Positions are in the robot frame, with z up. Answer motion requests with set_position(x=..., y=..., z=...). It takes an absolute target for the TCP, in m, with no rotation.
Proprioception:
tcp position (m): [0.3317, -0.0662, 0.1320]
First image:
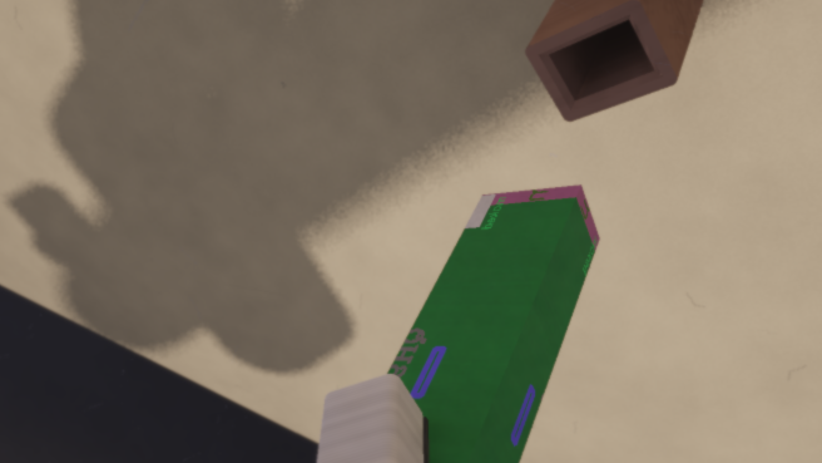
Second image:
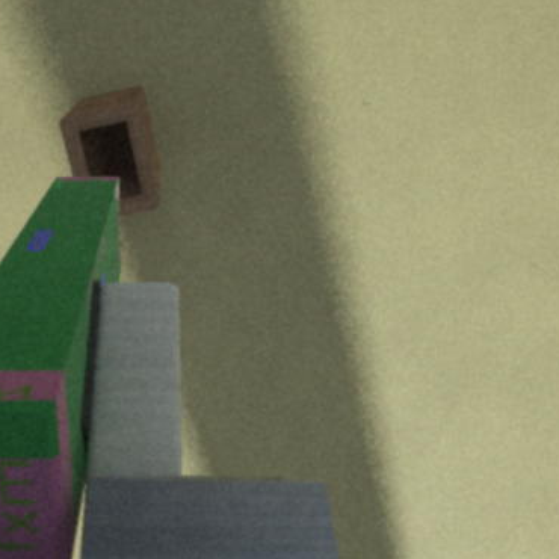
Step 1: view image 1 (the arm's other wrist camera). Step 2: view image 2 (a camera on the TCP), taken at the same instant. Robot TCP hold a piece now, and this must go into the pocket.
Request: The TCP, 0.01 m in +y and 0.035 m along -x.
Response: set_position(x=0.2967, y=-0.0562, z=0.1320)
